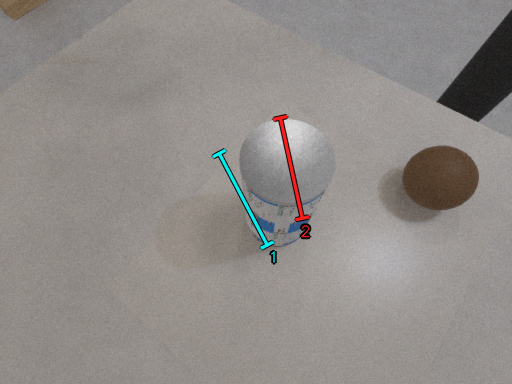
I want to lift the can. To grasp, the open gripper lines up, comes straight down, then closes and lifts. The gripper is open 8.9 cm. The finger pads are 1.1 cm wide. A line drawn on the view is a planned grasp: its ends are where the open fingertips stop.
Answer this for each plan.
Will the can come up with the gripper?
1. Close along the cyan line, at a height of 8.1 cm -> No
